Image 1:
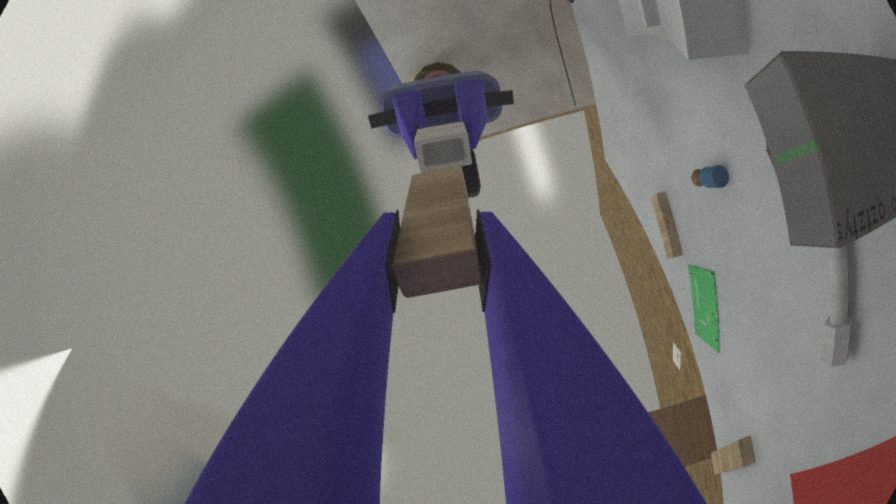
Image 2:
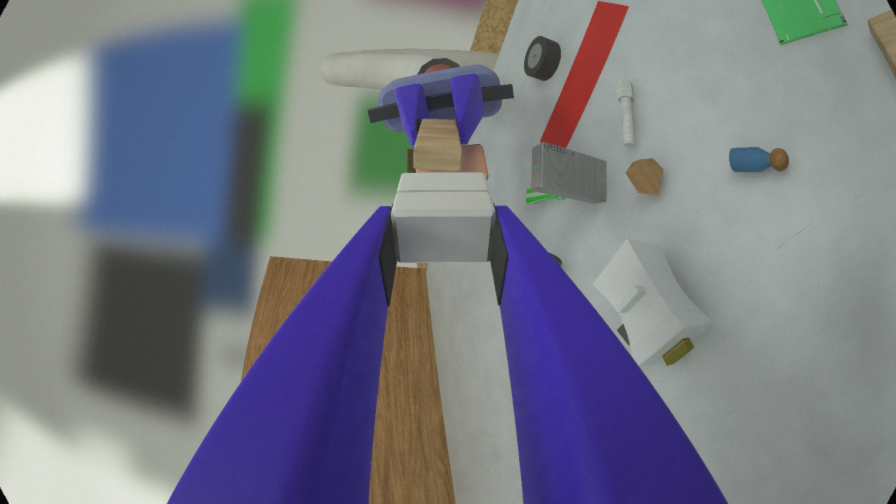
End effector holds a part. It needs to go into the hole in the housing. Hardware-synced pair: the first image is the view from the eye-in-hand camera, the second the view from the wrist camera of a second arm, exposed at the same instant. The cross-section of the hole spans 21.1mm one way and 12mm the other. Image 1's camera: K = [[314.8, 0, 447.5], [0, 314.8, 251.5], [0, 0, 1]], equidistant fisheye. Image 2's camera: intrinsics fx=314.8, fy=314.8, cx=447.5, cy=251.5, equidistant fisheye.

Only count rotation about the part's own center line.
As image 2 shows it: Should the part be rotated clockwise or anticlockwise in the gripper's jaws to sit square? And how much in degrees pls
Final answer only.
anticlockwise, 14 deg

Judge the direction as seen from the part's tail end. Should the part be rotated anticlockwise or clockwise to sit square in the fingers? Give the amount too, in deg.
clockwise, 14 deg
